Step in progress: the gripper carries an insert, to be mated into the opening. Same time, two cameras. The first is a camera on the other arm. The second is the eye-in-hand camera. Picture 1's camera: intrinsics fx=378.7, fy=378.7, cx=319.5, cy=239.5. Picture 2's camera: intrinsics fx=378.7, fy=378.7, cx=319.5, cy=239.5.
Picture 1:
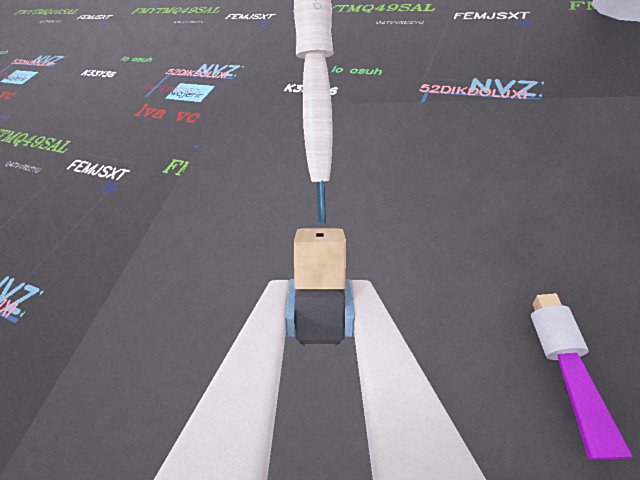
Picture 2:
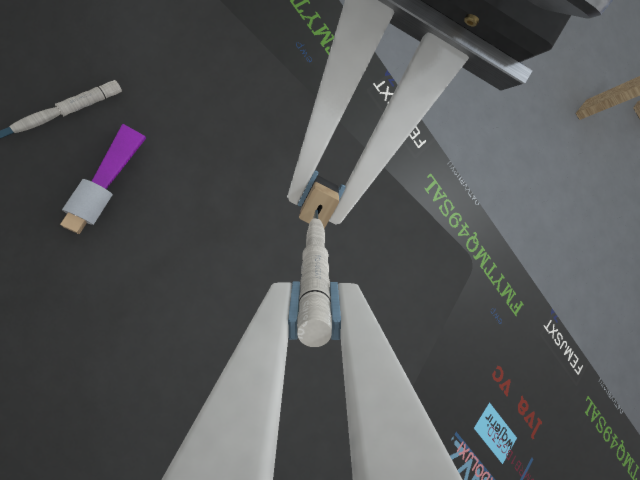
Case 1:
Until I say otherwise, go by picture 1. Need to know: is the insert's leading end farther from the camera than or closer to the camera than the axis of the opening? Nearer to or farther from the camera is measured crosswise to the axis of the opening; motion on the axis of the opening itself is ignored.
Farther

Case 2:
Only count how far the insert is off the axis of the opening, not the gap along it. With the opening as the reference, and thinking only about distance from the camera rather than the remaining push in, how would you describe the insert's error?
Further from the camera than the target

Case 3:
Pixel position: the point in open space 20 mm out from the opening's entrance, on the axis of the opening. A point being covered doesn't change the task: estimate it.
(319, 141)

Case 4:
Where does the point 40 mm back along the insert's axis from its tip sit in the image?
(313, 25)

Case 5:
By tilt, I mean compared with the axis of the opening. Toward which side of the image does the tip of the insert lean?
Right

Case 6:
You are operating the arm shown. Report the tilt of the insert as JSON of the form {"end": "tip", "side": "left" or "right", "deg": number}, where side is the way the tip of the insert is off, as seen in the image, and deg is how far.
{"end": "tip", "side": "right", "deg": 3}

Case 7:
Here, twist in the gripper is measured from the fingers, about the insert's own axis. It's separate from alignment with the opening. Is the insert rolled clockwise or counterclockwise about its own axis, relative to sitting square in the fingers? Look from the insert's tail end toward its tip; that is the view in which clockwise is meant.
Clockwise

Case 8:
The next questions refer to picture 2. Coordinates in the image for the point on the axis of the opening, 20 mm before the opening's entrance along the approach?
(316, 228)

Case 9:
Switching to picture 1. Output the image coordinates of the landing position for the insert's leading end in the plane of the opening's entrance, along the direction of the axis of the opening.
(322, 233)

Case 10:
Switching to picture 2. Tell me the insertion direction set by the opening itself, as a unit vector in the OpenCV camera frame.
[0.03, -0.39, 0.92]

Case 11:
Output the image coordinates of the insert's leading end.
(315, 214)

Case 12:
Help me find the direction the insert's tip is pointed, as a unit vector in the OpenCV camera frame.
[-0.01, -0.41, 0.91]

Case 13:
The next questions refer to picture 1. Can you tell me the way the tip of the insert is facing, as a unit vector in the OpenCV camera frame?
[0.04, 0.97, 0.23]

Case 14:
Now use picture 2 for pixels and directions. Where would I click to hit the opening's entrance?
(318, 209)

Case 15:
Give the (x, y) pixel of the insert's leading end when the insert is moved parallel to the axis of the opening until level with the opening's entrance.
(316, 212)

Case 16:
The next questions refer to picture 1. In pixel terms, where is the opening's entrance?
(319, 234)

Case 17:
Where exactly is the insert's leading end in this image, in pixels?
(322, 222)

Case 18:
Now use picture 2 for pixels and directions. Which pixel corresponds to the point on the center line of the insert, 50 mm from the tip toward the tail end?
(315, 282)
